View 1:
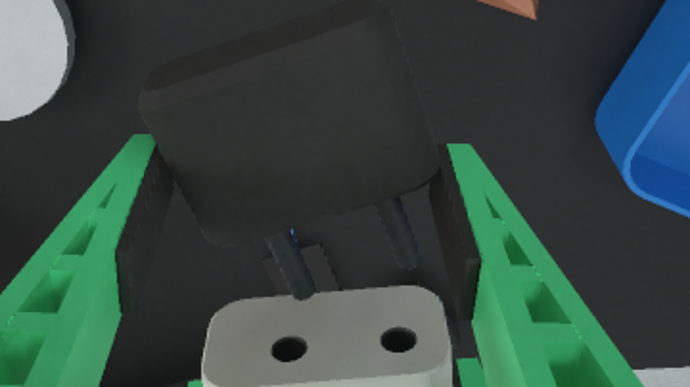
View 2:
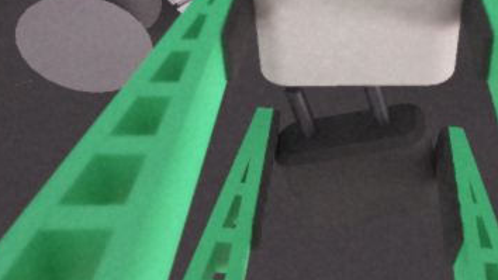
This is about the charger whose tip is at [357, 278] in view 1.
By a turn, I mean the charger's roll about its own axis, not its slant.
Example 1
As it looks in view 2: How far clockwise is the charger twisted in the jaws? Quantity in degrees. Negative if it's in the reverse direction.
0
